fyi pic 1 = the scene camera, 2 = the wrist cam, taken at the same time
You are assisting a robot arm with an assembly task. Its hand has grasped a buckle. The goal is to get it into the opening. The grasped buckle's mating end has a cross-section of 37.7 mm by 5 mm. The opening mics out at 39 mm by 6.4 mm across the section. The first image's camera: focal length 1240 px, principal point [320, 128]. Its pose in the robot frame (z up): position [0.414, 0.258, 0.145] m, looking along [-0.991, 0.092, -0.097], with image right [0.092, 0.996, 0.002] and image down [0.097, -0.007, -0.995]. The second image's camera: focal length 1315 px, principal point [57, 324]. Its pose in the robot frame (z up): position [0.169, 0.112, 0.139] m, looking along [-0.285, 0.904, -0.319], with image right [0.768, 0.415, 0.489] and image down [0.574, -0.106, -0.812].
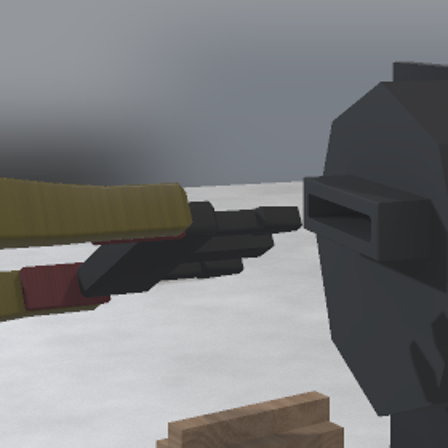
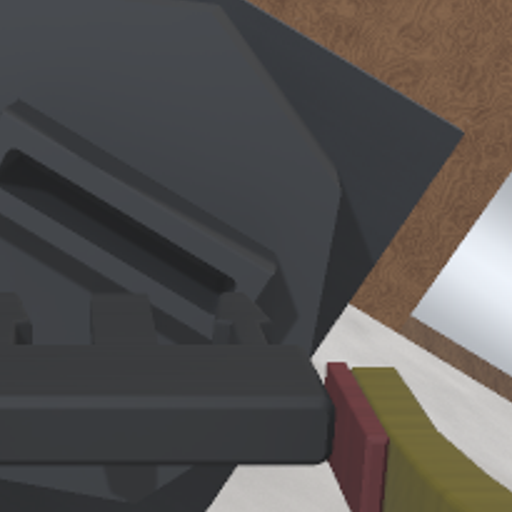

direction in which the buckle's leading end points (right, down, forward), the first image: [0.84, -0.02, 0.54]
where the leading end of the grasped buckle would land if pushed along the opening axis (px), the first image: [347, 235]
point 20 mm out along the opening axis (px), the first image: [261, 221]
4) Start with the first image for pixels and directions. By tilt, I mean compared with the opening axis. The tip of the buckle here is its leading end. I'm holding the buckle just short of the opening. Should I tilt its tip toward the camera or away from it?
Toward the camera.
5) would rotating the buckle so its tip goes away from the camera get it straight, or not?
no
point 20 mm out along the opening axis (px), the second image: [95, 263]
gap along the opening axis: 20.9 mm
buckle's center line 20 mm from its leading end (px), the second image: [126, 365]
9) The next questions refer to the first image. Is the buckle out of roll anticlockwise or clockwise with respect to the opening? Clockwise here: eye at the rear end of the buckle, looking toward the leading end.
anticlockwise
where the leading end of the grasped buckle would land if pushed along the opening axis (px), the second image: [135, 273]
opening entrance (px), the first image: [337, 216]
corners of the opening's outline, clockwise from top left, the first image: [307, 193], [371, 216], [370, 243], [307, 217]
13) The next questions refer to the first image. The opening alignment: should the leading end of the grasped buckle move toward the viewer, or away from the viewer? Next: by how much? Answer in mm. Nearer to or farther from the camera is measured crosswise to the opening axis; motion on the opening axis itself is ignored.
5.0 mm away
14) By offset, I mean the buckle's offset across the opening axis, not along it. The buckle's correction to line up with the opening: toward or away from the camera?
Away
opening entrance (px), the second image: [114, 232]
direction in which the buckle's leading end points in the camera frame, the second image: [0.00, -0.33, 0.94]
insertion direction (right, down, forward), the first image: [0.92, -0.04, 0.39]
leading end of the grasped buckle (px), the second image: [118, 310]
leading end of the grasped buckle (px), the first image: [266, 241]
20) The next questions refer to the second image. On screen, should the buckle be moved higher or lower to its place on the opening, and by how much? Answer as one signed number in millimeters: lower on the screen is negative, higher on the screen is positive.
+6.1 mm
